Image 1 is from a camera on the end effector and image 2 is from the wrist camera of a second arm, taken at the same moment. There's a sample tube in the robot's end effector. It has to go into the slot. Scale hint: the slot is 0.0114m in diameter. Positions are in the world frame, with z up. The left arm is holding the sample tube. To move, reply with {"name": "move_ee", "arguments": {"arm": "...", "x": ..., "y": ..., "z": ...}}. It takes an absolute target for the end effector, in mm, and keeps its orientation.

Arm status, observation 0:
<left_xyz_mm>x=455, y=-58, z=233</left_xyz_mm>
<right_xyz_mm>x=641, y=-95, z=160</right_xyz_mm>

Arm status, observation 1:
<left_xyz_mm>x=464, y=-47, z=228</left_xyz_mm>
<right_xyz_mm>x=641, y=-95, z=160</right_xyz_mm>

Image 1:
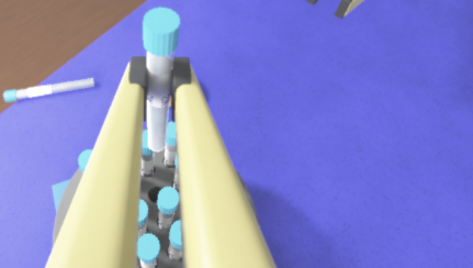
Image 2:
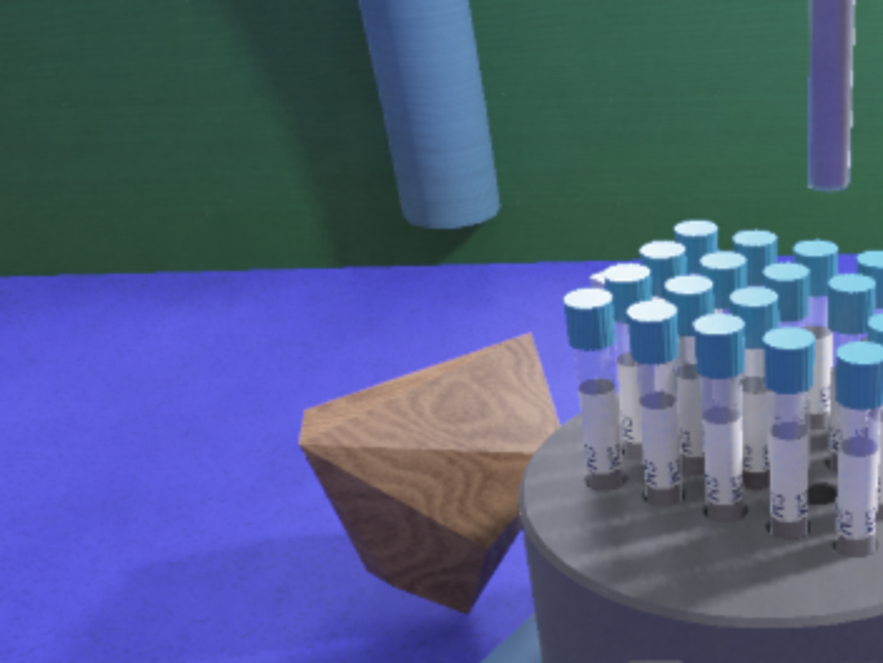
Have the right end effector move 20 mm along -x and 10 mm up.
{"name": "move_ee", "arguments": {"arm": "right", "x": 621, "y": -95, "z": 170}}
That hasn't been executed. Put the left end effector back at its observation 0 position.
{"name": "move_ee", "arguments": {"arm": "left", "x": 455, "y": -58, "z": 233}}
